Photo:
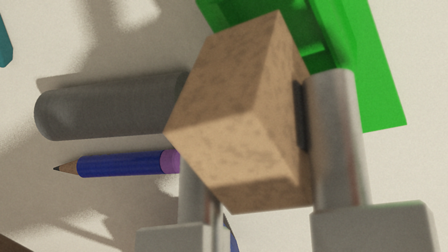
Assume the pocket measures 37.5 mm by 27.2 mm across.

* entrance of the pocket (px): [278, 40]
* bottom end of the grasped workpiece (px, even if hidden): [266, 68]
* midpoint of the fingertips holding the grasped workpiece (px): [259, 97]
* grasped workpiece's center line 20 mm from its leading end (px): [255, 112]
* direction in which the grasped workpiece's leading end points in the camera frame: [0.22, -0.70, 0.68]
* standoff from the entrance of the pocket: 13.9 mm
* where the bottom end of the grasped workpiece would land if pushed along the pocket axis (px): [272, 43]
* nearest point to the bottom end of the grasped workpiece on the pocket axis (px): [272, 65]
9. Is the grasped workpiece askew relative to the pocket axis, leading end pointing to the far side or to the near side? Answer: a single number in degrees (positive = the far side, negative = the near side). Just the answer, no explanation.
0.0
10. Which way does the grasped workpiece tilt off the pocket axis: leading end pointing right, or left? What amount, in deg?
right, 0.1°
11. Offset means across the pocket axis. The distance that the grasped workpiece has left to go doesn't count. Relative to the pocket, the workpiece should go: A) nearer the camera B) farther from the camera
A
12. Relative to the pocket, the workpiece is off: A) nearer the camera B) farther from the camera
B
